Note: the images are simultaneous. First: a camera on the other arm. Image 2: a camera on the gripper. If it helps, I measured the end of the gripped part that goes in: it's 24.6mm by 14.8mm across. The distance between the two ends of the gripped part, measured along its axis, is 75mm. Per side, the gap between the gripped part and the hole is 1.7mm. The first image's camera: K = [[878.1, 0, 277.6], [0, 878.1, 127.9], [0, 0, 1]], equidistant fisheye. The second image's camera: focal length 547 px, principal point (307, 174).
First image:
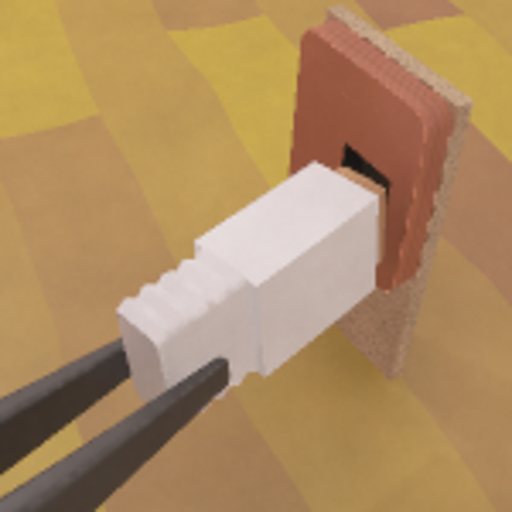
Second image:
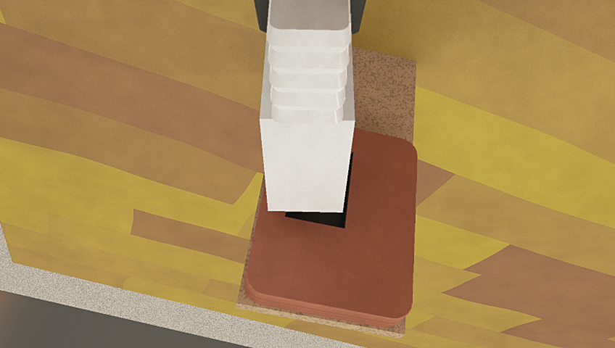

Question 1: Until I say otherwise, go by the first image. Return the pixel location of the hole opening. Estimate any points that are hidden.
(360, 200)
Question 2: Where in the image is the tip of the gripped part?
(364, 212)
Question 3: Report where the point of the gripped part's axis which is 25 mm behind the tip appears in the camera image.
(299, 260)
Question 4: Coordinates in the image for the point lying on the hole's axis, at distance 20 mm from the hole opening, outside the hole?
(302, 229)
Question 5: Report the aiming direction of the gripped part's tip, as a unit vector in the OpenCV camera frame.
[0.71, -0.44, 0.56]
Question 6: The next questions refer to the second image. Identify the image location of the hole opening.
(320, 182)
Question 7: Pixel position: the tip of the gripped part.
(306, 179)
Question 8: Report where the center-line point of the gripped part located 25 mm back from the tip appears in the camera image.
(307, 129)
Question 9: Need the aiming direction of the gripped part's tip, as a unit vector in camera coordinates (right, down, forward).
[-0.01, 0.55, 0.83]
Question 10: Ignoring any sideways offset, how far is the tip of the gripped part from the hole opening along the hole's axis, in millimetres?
3 mm
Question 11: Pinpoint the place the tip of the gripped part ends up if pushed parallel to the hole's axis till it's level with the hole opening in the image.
(304, 183)
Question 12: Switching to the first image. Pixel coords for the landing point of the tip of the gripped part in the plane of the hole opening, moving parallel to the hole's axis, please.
(373, 207)
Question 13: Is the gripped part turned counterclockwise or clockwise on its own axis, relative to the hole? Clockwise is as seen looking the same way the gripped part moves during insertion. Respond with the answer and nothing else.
counterclockwise
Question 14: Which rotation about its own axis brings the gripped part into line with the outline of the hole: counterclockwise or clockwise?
clockwise
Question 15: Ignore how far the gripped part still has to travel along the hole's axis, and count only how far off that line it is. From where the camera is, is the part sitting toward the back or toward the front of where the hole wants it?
front
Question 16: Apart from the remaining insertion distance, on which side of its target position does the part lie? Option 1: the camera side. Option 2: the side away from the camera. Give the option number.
1
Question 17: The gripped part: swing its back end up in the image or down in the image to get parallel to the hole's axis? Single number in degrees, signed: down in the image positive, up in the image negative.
-9
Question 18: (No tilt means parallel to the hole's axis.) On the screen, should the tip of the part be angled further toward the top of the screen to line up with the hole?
No
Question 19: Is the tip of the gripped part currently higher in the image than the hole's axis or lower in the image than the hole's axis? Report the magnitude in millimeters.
3 mm lower
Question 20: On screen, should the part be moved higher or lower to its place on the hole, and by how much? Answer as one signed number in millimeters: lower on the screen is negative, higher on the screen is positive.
+3 mm
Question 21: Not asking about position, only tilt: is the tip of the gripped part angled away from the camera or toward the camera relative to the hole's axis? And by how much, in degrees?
4 degrees away
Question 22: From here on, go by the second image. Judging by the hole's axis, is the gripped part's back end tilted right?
no
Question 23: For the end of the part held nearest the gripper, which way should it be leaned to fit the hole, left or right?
right
